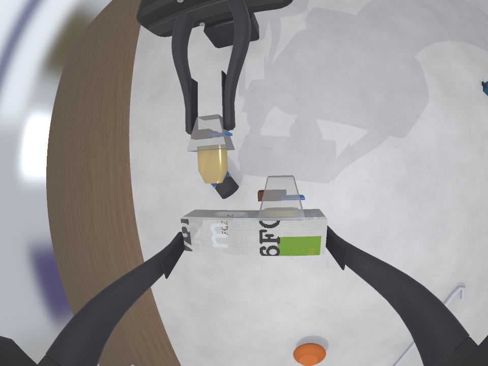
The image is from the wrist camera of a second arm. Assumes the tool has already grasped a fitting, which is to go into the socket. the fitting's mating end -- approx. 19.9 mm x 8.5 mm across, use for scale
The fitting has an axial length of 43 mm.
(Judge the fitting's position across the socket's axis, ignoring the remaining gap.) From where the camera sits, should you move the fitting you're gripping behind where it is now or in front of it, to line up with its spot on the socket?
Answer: In front

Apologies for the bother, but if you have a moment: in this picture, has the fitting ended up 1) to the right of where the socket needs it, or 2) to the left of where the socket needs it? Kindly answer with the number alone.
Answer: 2

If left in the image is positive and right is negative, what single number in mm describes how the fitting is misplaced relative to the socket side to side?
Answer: +9.0 mm
